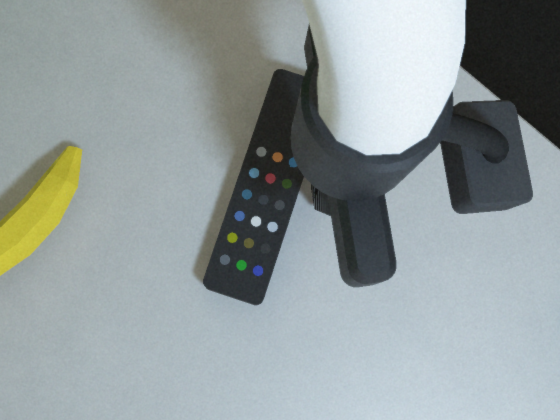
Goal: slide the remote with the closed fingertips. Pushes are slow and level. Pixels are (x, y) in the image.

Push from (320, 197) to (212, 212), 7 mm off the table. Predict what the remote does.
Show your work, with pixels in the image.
In the image, it goes mostly left.
The center of mass is at (268, 186).
The push's line passes below the center of mass.
Pushing left, below the center of mass, turns it clockwise.
Answer: It slides, and turns clockwise by about 20° (seen from above).
